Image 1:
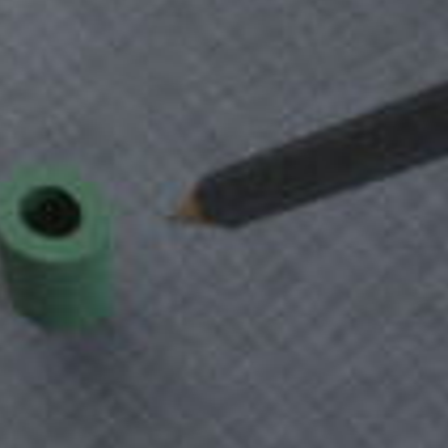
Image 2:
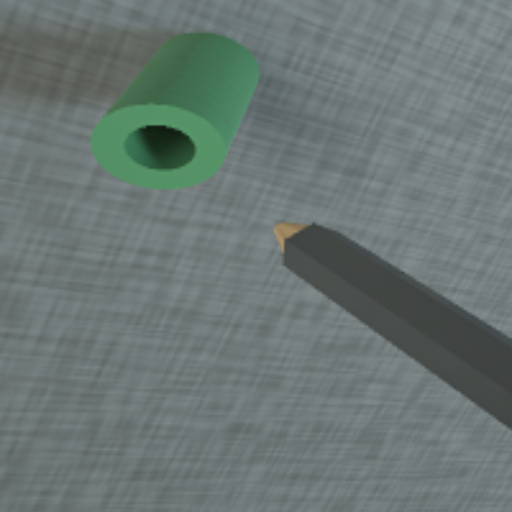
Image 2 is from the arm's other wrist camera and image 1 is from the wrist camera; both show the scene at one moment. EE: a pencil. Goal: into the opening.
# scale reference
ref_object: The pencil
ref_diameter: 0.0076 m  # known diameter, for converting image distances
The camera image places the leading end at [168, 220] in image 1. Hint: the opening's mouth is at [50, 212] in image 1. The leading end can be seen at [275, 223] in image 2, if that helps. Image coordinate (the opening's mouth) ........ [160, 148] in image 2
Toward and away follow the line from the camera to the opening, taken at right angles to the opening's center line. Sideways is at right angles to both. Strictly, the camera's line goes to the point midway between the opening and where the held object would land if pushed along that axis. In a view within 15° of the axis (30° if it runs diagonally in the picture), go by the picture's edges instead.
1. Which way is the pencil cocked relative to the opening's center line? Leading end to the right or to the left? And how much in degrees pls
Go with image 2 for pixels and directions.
22° left
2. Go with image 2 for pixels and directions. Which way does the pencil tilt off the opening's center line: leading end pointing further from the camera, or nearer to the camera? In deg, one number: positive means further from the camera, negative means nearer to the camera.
20
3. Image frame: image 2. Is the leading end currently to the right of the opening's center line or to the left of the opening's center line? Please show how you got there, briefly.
Leading end at [275, 223], opening at [160, 148]
Gap along the axis ≈ 23.0 mm
Pushed straight in, it lands at [293, 153]
Its miss has a component of 125.9 px to the right
Scale that way ≈ 7.83 px/mm
Offset = 125.9 / 7.83 = 16.1 mm
Answer: right
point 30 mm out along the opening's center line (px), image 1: [42, 124]
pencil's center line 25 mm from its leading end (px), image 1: [282, 179]
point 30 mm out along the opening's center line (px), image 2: [95, 255]
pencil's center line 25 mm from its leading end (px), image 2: [361, 281]
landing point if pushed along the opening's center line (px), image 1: [161, 274]
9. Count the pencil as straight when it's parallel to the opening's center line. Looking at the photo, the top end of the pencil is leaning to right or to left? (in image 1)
right
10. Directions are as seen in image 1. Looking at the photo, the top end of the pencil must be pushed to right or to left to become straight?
left
